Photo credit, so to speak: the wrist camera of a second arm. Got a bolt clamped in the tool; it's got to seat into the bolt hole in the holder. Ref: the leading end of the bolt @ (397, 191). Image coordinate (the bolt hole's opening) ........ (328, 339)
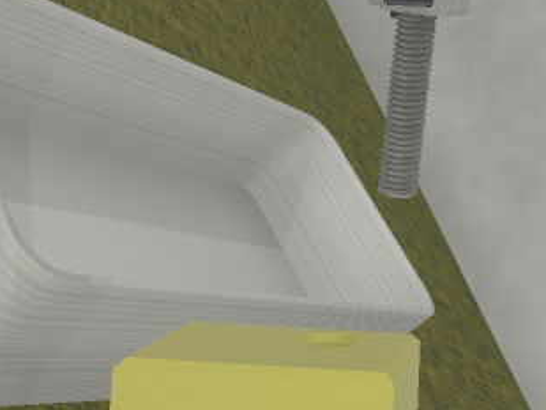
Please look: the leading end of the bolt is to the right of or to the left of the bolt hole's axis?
right

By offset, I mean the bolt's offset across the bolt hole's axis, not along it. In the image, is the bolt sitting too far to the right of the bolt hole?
Yes

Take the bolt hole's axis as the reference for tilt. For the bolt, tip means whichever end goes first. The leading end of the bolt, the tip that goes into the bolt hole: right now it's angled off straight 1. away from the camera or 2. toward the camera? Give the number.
1

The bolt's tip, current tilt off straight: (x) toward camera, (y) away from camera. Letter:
y

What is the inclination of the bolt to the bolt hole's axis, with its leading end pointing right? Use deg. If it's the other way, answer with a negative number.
-3

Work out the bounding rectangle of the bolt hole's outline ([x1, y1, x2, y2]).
[303, 334, 352, 345]

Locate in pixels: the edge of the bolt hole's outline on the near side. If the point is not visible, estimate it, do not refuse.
(327, 345)

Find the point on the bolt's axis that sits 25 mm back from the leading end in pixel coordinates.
(415, 27)

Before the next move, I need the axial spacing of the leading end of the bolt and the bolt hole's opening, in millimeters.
21.6 mm

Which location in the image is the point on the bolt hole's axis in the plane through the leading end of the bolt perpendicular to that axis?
(336, 189)

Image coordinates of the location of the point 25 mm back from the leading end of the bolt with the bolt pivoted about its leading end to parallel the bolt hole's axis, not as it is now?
(404, 23)

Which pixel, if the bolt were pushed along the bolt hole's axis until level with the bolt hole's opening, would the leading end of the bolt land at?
(390, 341)

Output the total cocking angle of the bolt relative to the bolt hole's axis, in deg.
18°
